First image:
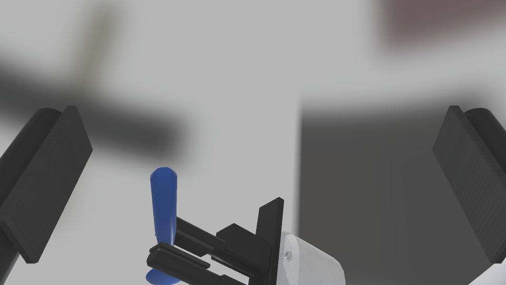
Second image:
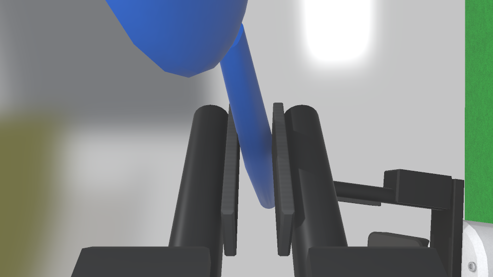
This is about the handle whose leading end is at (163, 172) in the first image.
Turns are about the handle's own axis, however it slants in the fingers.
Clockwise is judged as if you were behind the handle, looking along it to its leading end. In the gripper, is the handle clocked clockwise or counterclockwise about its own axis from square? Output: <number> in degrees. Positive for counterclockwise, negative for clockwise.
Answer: -19
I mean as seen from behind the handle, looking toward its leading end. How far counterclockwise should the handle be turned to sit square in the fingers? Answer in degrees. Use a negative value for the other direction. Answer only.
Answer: 19
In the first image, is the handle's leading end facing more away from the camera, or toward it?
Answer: Toward
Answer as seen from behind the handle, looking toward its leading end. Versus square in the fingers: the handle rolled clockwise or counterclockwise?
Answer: Clockwise
